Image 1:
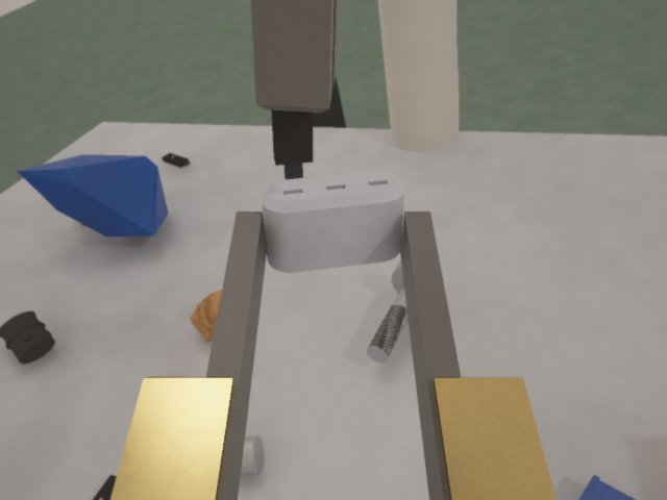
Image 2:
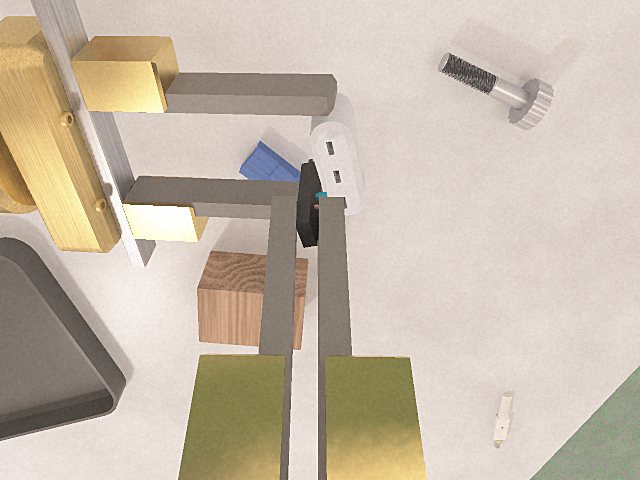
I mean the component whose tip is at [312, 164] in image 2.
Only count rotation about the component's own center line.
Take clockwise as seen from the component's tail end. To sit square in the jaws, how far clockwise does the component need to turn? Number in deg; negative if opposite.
+16

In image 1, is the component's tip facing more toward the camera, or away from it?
away

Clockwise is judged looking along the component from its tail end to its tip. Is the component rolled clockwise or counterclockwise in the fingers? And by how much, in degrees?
16° counterclockwise
